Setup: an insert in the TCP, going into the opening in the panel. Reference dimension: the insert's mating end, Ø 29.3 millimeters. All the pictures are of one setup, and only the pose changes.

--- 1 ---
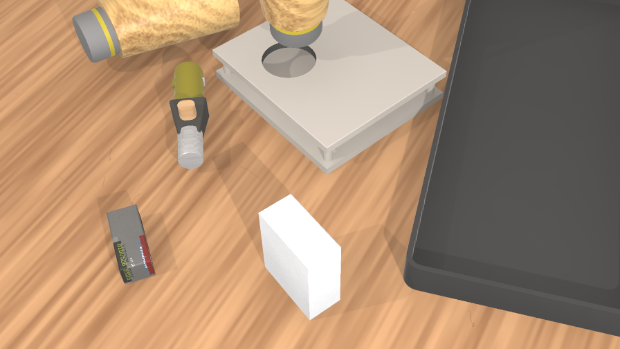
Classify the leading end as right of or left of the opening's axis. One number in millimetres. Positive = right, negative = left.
4.9

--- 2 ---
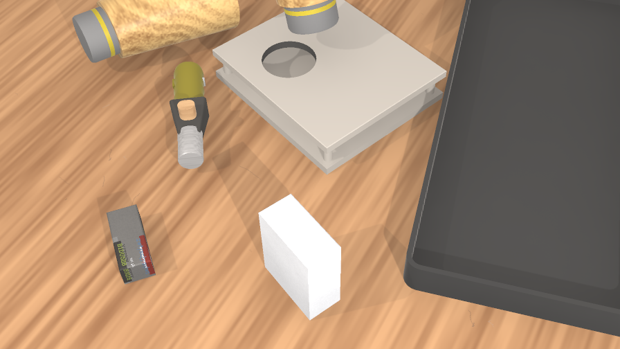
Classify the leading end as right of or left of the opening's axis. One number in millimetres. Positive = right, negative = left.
14.9

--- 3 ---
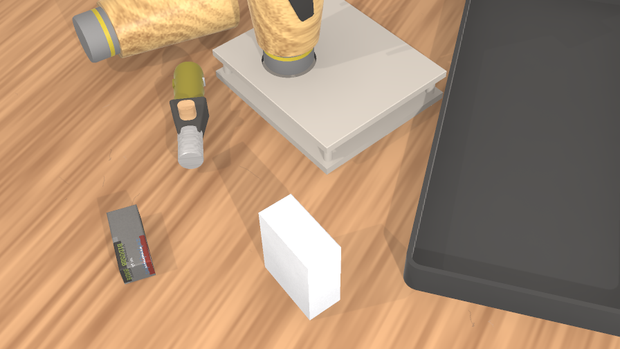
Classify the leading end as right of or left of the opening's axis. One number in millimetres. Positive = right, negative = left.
0.0

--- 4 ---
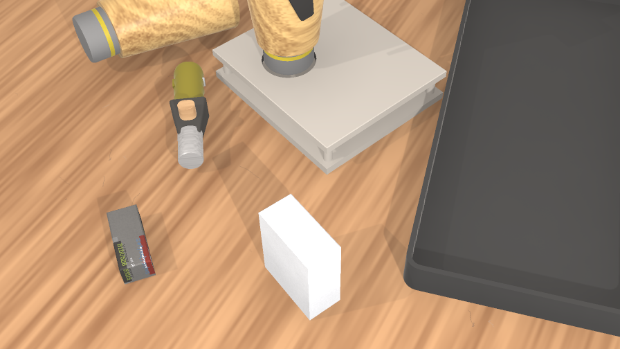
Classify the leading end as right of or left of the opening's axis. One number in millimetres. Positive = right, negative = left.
0.0

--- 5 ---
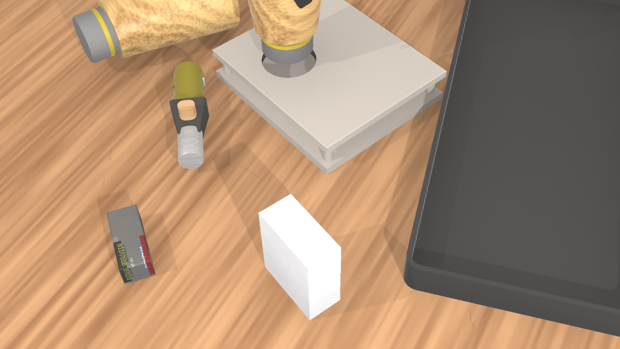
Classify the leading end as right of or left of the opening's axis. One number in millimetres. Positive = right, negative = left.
-0.4

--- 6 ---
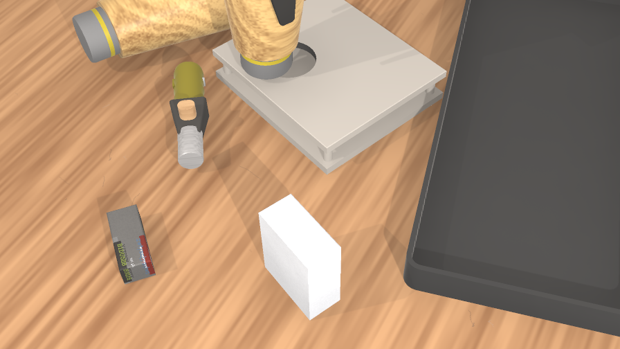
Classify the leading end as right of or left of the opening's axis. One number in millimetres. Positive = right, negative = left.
-12.9

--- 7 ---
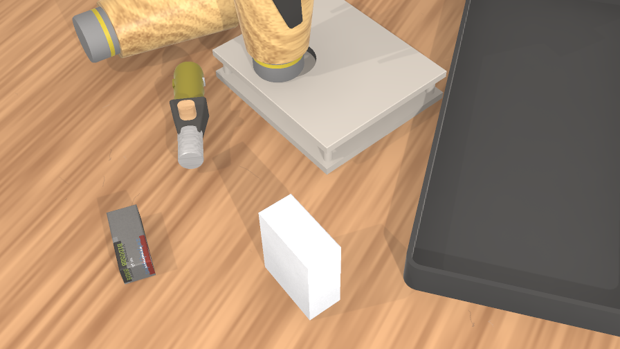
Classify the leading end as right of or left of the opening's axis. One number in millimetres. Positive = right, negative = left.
-6.1

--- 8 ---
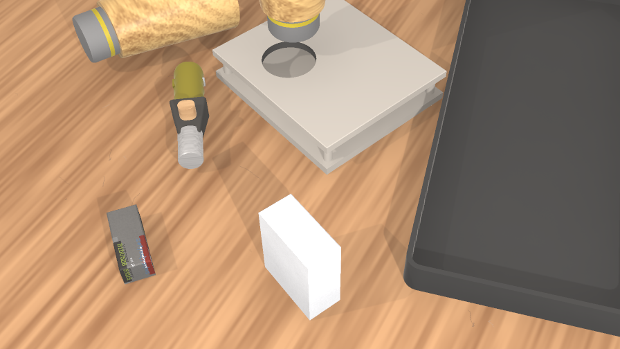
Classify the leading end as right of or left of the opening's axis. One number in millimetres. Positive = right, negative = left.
3.7
